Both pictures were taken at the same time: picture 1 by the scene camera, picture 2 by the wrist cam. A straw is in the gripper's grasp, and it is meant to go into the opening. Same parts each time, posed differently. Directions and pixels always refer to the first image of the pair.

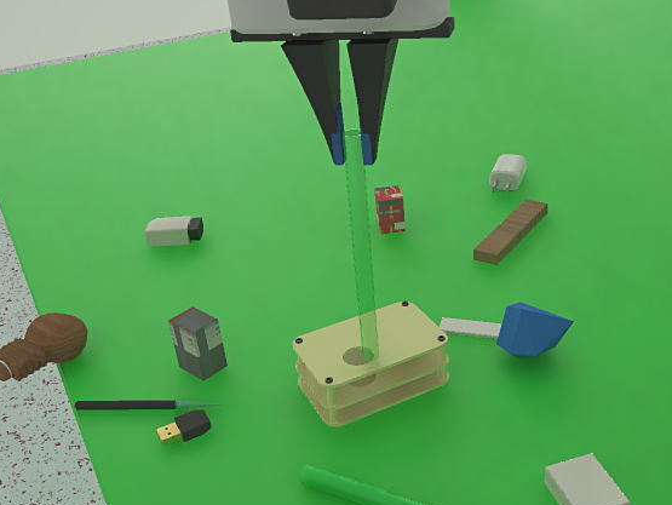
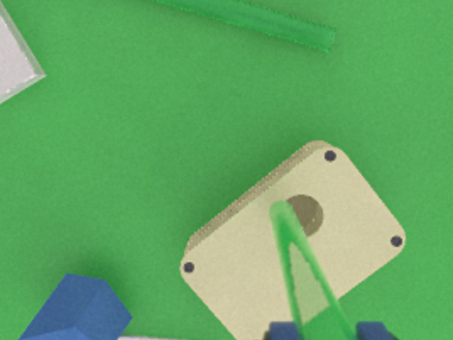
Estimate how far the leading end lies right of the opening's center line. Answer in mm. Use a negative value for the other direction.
7.7

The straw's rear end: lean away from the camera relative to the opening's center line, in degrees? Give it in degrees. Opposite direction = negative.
-2

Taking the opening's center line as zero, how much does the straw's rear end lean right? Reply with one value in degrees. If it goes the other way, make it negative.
1
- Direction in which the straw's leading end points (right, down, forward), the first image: [0.04, 0.84, 0.54]

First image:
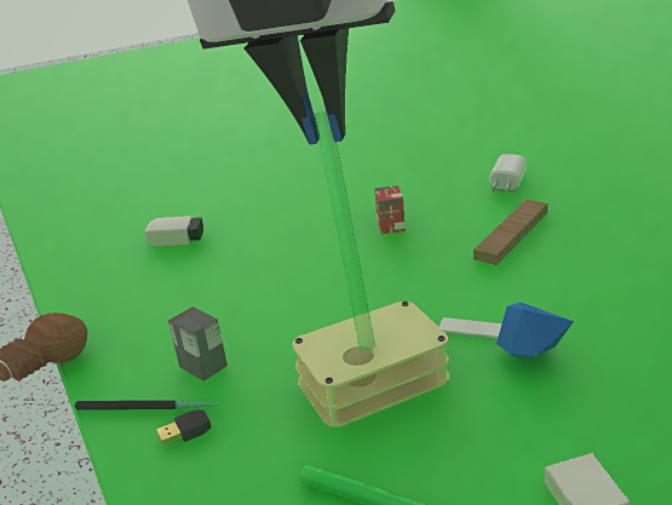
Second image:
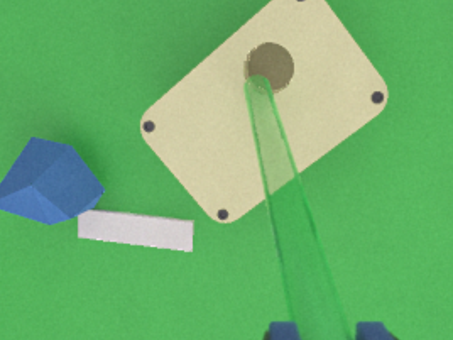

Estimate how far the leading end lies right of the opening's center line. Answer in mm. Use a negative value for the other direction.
6.3

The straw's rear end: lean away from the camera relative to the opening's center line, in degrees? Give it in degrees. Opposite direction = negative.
18

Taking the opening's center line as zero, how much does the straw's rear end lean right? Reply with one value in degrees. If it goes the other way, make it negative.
-5
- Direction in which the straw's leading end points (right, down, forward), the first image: [0.17, 0.96, 0.22]

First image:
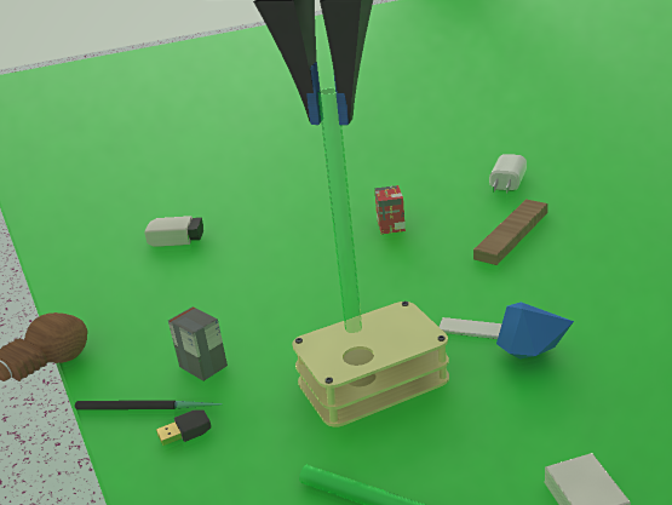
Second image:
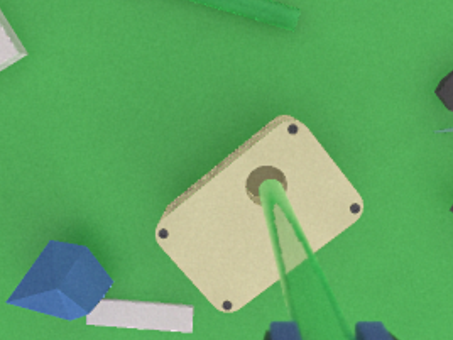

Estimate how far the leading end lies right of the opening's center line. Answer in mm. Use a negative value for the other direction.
-1.1

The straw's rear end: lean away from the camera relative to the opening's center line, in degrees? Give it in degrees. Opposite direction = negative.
0

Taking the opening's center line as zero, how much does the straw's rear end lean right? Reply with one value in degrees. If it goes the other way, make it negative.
0
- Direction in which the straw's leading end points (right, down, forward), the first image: [0.06, 0.86, 0.50]

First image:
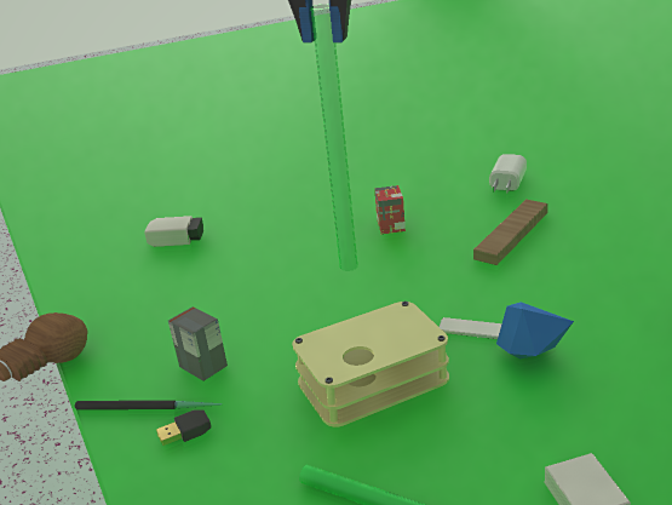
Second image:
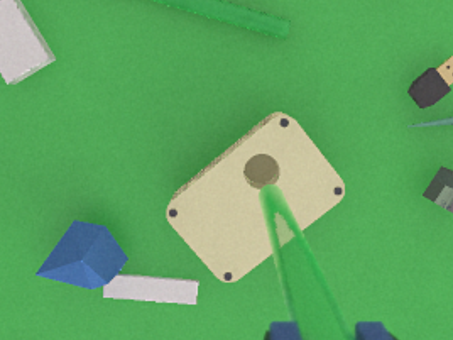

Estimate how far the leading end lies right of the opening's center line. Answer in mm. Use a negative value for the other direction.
0.0

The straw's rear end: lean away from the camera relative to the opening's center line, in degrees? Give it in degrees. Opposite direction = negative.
0

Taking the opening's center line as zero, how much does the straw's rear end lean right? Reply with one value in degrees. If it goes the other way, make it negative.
0
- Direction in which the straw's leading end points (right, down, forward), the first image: [0.06, 0.86, 0.50]

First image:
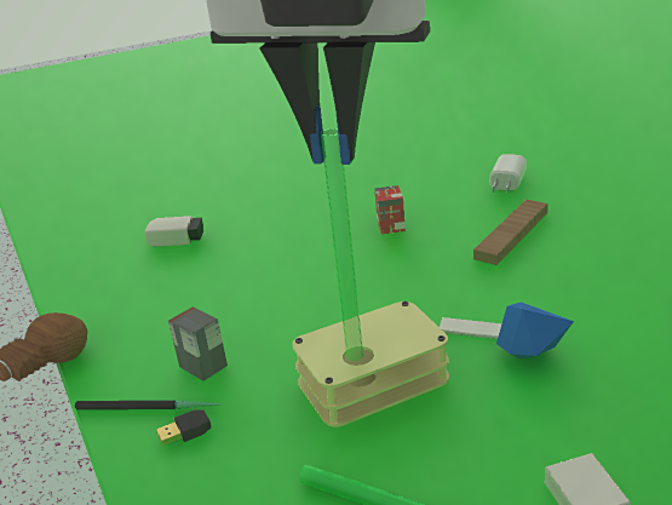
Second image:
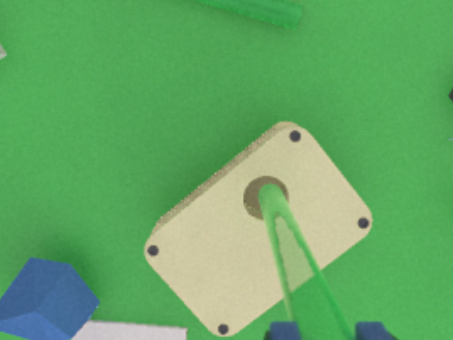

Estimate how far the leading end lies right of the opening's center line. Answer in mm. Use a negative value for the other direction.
-2.0

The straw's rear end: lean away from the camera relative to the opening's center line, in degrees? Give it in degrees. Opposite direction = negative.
0

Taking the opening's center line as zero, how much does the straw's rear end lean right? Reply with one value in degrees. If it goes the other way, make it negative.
0
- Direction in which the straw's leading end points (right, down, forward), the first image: [0.06, 0.86, 0.50]

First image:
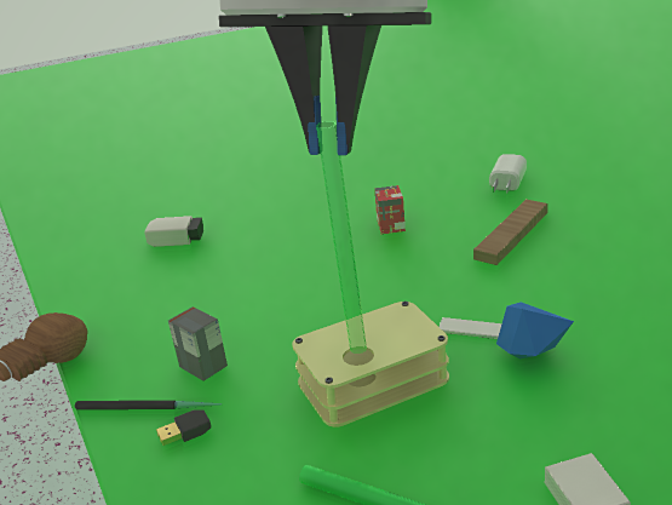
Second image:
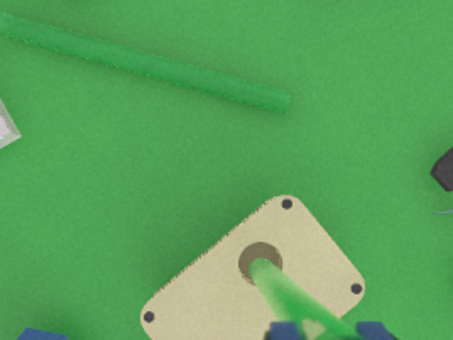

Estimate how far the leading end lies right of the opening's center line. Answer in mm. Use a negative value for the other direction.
0.5

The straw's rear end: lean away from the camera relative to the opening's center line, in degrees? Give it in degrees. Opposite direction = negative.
0

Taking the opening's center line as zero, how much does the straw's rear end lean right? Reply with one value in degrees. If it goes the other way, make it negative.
-2
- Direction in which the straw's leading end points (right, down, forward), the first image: [0.09, 0.86, 0.51]
